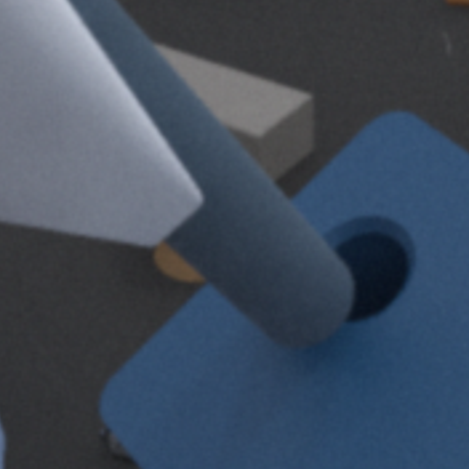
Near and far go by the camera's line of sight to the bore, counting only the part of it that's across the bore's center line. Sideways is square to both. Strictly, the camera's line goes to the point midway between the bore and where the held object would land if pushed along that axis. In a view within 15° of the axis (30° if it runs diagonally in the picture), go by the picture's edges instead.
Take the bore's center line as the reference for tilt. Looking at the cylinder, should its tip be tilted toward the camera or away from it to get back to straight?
toward
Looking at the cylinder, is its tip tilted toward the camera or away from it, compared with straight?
away
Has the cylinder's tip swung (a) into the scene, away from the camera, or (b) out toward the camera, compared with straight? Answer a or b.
a
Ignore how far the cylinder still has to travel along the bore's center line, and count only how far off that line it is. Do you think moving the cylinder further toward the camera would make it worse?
Yes
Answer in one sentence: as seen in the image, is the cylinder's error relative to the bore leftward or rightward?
Its error is leftward.
